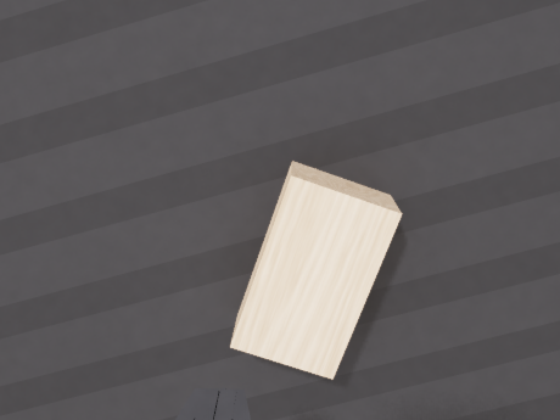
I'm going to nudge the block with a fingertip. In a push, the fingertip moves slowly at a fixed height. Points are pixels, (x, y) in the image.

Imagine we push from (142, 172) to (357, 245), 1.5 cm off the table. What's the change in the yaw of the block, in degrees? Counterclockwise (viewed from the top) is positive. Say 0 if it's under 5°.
-47
